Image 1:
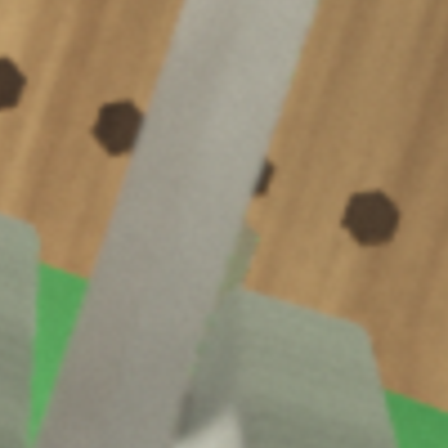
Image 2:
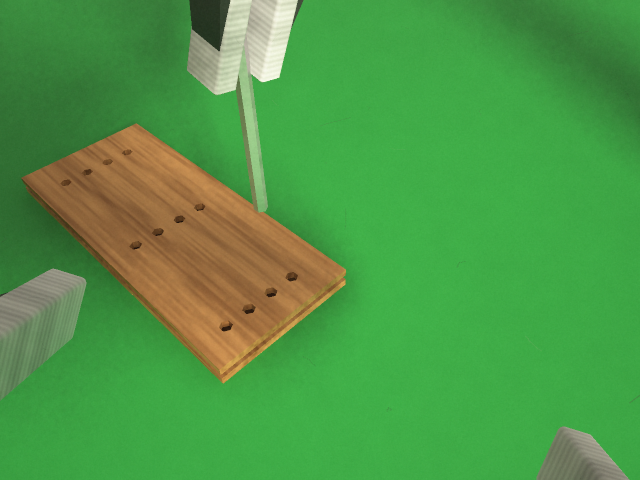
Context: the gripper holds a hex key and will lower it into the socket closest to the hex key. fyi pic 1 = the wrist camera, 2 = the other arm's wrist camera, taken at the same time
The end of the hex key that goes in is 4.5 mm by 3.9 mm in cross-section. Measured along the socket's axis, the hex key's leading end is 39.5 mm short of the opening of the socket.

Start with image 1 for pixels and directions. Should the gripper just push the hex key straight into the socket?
Yes. It's lined up and straight, so guide it straight in.
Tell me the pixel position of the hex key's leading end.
(224, 243)
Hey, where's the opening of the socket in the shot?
(245, 173)
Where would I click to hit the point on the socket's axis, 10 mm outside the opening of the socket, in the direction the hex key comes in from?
(239, 189)
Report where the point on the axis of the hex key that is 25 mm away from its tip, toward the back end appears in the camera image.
(188, 312)
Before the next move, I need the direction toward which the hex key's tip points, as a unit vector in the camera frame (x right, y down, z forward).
[0.13, 0.05, 0.99]
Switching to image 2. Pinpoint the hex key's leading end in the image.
(261, 208)
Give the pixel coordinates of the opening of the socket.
(270, 292)
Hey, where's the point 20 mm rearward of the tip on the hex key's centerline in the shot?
(253, 156)
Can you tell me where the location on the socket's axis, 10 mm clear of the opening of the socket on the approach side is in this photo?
(268, 273)
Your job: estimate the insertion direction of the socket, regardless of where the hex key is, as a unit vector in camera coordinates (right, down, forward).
[0.01, 0.71, 0.71]
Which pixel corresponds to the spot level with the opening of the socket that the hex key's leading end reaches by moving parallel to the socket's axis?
(270, 291)
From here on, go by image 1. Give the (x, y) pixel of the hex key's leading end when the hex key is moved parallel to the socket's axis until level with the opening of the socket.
(251, 167)
